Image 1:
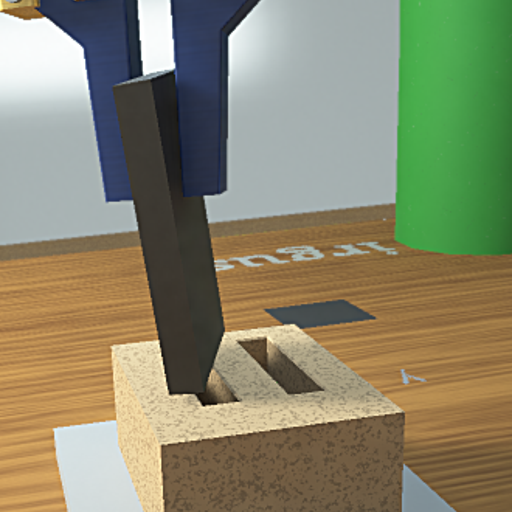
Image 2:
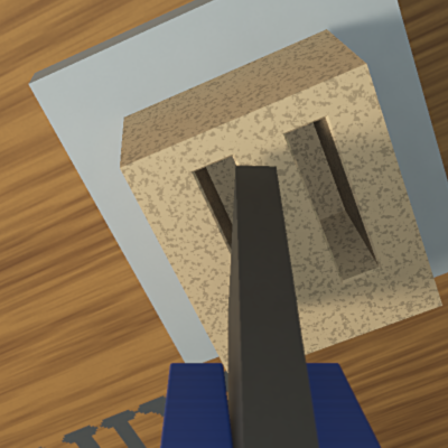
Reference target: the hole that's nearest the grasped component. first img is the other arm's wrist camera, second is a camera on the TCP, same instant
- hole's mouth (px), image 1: x=199, y=372
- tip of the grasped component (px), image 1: x=199, y=360
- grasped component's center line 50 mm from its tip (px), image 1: x=157, y=114
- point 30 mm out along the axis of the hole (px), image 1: x=193, y=228
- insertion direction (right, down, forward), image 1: [0.07, 0.96, 0.28]
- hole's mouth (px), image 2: x=247, y=239
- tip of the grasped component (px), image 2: x=250, y=246
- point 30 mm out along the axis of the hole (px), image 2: x=278, y=351
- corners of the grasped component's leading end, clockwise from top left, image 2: x=235, y=164, x=276, y=165, x=263, y=318, x=227, y=317
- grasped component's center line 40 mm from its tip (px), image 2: x=260, y=428
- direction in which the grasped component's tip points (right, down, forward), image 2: [0.07, -0.46, 0.88]
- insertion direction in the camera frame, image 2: [-0.04, -0.43, 0.90]
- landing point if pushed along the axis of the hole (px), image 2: x=248, y=239
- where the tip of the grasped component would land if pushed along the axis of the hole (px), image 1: x=199, y=372
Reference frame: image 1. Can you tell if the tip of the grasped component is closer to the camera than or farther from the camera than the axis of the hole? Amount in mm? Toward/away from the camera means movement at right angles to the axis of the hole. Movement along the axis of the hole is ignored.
0 mm
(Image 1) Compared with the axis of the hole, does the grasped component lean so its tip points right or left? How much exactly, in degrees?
right, 7°
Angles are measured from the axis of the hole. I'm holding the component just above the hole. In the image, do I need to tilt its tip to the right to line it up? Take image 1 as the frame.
No
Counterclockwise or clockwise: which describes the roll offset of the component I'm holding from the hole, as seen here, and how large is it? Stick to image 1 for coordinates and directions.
Clockwise, 24°.
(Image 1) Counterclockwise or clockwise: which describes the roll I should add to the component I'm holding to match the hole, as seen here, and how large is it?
Counterclockwise, 24°.
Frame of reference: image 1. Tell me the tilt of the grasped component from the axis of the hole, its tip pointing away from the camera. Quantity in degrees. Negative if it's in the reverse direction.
1
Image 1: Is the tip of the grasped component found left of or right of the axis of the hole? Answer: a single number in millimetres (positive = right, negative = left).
0
